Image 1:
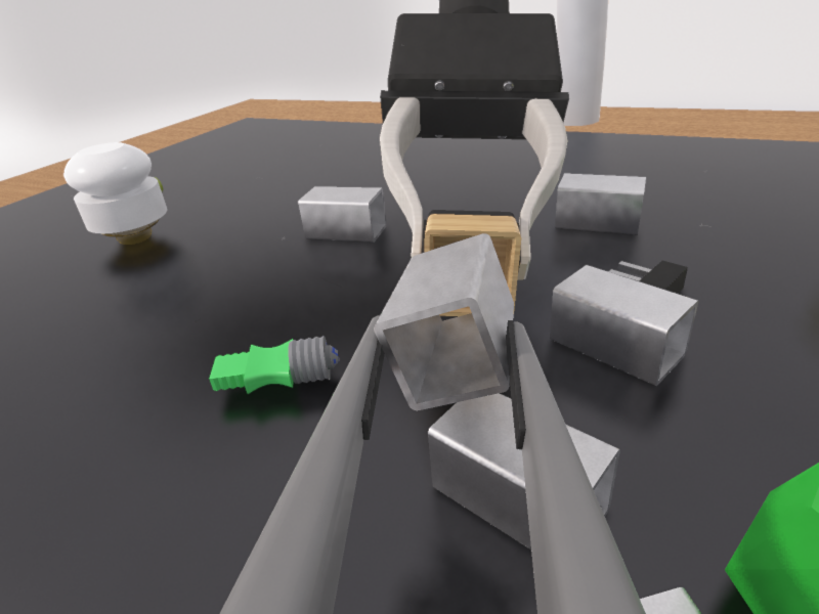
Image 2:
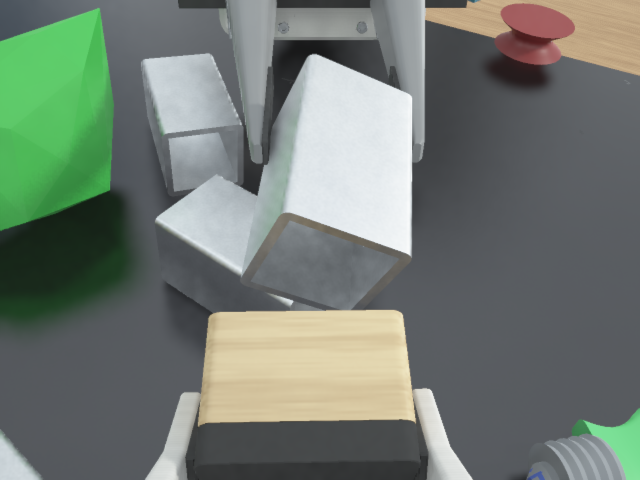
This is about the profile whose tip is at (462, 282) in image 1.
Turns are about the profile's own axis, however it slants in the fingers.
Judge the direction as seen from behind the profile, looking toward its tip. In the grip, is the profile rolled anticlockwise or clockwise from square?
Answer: Anticlockwise
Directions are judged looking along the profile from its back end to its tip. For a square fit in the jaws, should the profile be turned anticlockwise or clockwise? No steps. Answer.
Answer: Clockwise
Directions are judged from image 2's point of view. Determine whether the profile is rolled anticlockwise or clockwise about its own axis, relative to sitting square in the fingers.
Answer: Clockwise
